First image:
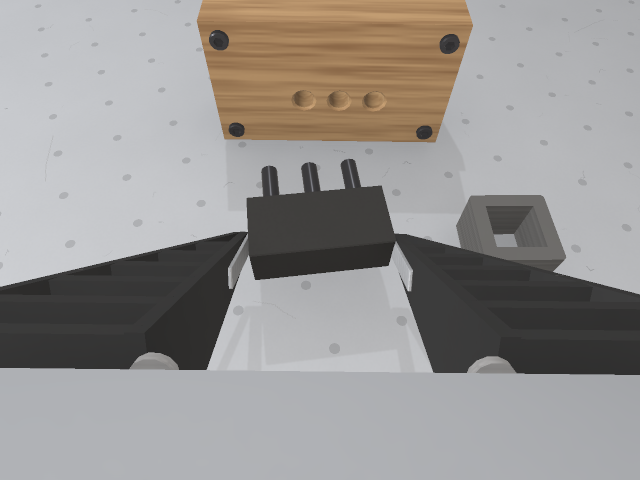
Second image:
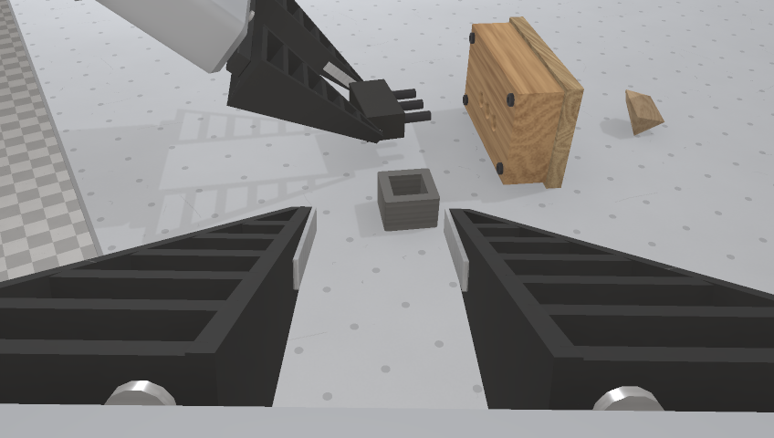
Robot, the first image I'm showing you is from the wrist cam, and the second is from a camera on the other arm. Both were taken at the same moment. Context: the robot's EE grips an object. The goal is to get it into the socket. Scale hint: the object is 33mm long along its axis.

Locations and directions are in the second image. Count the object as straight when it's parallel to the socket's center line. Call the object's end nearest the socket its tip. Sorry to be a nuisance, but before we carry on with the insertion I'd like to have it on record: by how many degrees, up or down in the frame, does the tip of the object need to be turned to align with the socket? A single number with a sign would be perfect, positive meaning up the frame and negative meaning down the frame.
-4°

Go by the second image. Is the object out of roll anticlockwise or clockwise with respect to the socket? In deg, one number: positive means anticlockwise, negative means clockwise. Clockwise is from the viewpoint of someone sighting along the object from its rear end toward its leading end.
0

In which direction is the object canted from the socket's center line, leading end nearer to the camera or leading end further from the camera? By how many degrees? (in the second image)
Further, 7°

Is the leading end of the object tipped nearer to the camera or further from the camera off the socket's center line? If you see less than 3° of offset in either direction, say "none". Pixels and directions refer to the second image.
Further

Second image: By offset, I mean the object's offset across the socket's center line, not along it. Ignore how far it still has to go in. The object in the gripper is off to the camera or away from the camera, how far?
Away from the camera, 8.4 mm.

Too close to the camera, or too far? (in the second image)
Too far.

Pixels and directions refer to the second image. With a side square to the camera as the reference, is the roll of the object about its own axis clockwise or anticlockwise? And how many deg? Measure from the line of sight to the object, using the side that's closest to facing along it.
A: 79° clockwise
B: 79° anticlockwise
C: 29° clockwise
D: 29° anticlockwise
C
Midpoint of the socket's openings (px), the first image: [339, 101]
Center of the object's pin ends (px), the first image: [308, 167]
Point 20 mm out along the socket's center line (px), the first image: [340, 143]
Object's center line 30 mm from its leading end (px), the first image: [321, 251]
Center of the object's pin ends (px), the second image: [422, 104]
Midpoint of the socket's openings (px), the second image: [487, 110]
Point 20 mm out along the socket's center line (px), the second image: [446, 112]
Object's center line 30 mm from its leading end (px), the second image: [363, 110]
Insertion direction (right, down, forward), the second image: [0.99, -0.07, 0.11]
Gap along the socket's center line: 30.5 mm
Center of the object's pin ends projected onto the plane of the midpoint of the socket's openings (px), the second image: [482, 101]
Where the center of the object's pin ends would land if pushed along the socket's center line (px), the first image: [310, 100]

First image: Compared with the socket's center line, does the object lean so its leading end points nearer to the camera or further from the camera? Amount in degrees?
0°

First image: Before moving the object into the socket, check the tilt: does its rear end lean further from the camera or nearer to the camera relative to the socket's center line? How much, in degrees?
0°

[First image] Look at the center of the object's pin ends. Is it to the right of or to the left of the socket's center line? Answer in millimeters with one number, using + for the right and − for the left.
-9.6

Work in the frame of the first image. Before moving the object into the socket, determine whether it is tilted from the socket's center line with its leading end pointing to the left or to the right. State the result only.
Left
